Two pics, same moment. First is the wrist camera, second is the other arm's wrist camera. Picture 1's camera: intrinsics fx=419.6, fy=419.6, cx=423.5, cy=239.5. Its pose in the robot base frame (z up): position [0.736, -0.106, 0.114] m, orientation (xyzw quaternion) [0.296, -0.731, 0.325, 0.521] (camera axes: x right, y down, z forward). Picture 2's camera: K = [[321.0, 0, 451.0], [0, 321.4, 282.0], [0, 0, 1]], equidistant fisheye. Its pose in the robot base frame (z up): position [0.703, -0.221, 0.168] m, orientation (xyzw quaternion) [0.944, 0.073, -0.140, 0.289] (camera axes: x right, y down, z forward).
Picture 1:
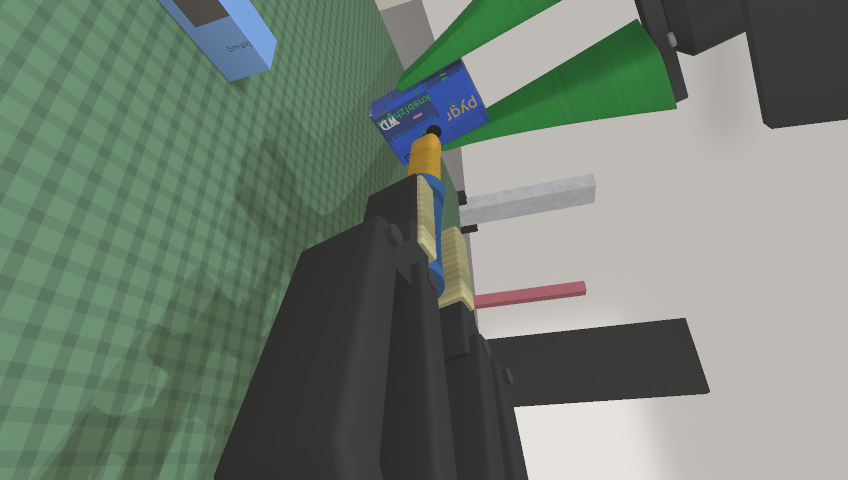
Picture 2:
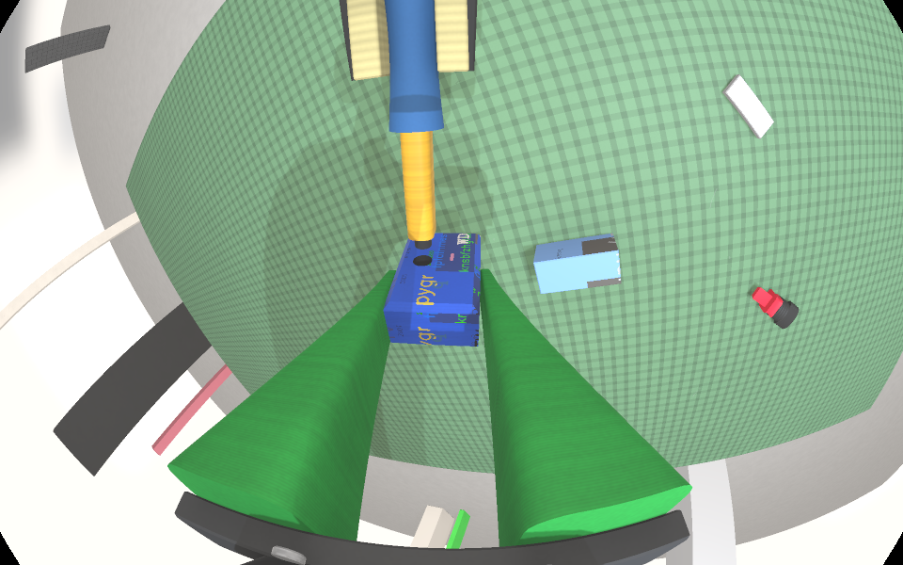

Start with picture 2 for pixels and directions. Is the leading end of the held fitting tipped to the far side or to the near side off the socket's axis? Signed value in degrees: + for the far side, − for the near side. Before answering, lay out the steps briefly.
If it were straight, the held fitting would be seen about 58° from end-on
It's seen about 61° from end-on
Its rear end leans 61 - 58 = 3° to the far side, so its leading end points to the near side
Answer: -3
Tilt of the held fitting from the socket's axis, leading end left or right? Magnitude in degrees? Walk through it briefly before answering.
Leading end at (423, 245)
50 mm back along its center line: (414, 93)
If it were straight, that would be at (410, 93)
The difference has a component of 4.7 px right
At about 3.6 px/mm, that's 4.7 / 3.6 = 1.3 mm
Its rear end leans asin(1.3 / 50) = 1° that way, so its leading end points left
Answer: 1° left
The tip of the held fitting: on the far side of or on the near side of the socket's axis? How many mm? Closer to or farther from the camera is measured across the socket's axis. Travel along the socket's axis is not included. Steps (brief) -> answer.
Picture 2: leading end at (423, 245), socket at (422, 260)
Picture 1: leading end at (426, 139), socket at (433, 132)
Let g be the gap along the axis, d the offset away from picture 2's camera, and s the offset to the right in picture 2
s ≈ 0.7 mm
In picture 2 it looks 5.1 mm out along the axis: 0.83 g + 0.56 d = 5.1
In picture 1 it looks -3.3 mm across the axis (right is positive): -0.8 d - 0.6 s = -3.3
Solving: g = 3.7 mm, d = 3.6 mm
Answer: 3.6 mm to the far side
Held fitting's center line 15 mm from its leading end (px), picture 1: (425, 157)
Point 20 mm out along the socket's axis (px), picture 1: (435, 154)
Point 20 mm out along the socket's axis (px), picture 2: (417, 206)
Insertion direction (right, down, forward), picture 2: [0.03, 0.78, 0.62]
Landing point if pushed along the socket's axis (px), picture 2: (424, 254)
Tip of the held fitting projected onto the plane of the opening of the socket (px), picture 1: (426, 135)
